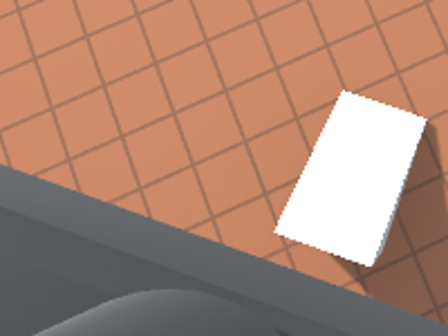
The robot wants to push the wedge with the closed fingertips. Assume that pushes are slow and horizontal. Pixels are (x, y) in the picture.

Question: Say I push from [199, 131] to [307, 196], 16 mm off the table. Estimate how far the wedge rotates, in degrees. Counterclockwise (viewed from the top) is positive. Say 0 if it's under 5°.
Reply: 14

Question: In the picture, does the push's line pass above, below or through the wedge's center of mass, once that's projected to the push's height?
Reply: Below it

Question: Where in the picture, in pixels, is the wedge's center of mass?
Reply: [352, 188]

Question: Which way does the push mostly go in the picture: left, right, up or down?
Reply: right
